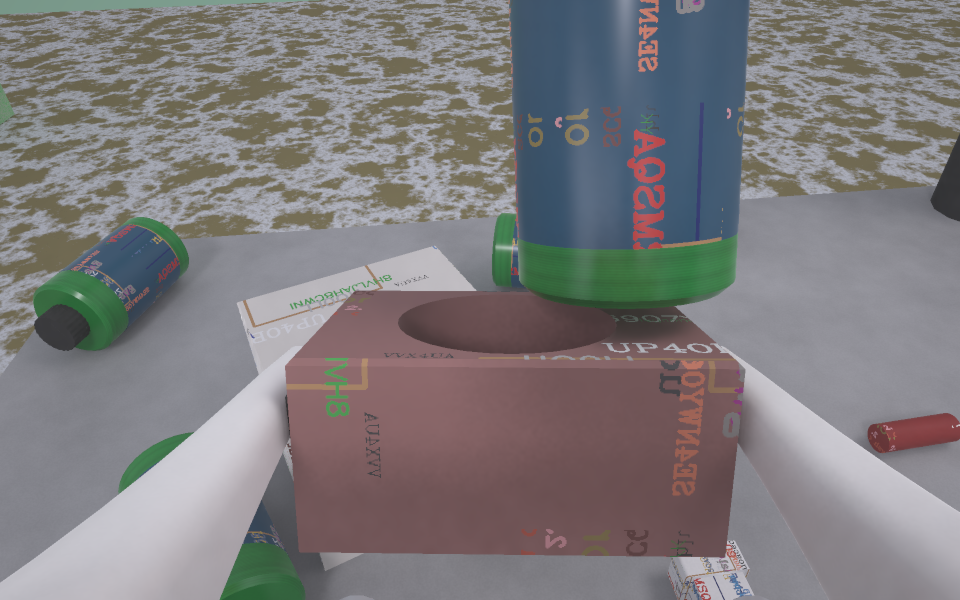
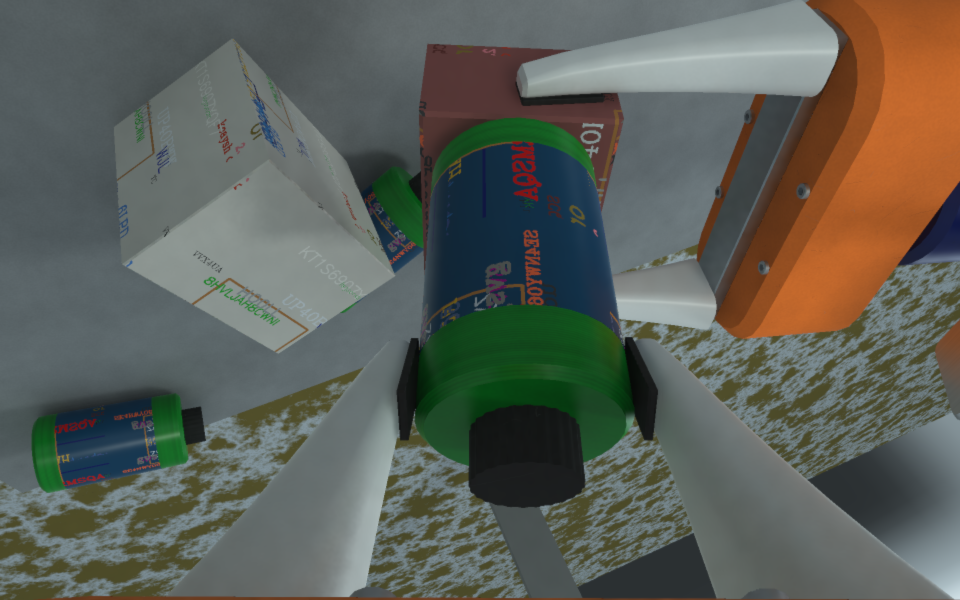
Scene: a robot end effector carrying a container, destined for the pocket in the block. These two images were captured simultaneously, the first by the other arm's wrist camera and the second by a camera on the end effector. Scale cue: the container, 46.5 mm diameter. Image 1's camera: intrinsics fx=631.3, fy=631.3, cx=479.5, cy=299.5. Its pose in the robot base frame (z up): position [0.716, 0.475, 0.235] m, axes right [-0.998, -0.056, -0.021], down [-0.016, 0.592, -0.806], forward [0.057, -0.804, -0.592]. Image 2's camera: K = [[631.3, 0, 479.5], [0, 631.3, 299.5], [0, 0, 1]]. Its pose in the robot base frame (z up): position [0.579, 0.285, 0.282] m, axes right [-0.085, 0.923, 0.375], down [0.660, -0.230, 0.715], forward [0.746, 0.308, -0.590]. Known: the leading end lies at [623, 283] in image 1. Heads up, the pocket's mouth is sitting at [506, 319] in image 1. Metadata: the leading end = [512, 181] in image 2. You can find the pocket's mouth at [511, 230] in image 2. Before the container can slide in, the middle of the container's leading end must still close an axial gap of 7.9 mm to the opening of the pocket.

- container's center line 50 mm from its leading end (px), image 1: [624, 45]
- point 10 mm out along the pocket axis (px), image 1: [507, 275]
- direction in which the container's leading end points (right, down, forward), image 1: [0.05, 0.97, 0.25]
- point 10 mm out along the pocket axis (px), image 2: [511, 251]
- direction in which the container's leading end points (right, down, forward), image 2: [0.00, -0.78, 0.62]
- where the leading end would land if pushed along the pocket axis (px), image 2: [511, 165]
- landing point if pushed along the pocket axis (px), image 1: [621, 317]
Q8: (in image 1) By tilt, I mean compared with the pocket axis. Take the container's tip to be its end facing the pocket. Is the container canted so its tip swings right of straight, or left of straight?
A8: Right
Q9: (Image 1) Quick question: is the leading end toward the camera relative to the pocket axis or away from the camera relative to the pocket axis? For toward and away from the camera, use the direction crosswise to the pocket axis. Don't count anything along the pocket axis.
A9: away
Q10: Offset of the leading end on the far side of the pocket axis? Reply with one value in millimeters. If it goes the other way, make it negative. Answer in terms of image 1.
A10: 5
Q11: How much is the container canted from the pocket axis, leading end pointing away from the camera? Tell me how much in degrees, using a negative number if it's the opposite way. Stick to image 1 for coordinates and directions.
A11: 1
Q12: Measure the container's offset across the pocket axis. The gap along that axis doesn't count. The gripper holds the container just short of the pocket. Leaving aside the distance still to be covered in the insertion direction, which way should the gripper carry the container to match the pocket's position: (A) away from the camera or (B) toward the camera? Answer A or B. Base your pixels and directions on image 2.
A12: A
